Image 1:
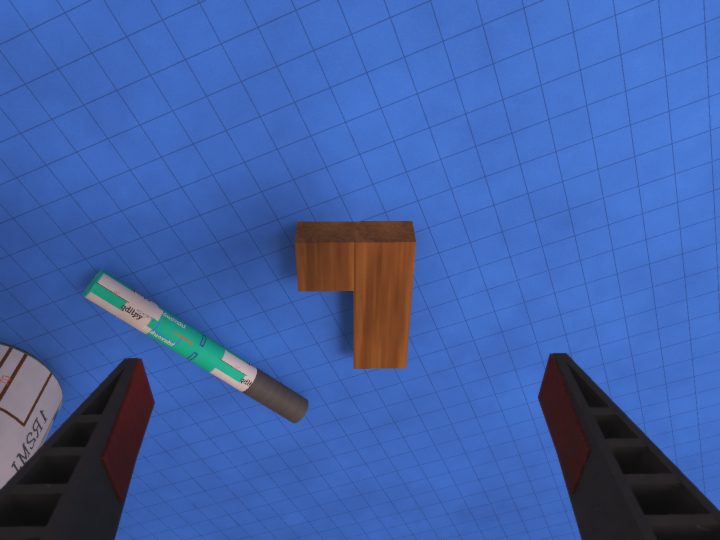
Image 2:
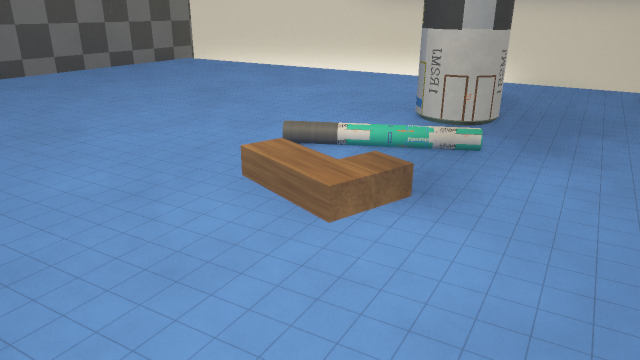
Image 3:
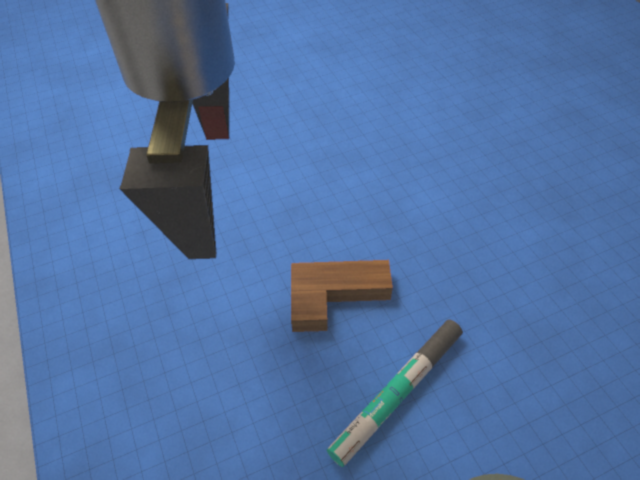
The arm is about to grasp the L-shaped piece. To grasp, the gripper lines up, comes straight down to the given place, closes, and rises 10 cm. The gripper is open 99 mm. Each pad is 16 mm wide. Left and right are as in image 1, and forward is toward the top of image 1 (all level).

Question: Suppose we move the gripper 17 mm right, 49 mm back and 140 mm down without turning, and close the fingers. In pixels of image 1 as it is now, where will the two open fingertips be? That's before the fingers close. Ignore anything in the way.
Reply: [279, 234] and [481, 233]

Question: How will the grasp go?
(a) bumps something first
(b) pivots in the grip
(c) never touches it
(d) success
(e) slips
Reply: d

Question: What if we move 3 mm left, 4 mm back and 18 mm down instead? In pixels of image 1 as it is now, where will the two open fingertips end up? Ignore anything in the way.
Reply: [156, 342] and [511, 338]
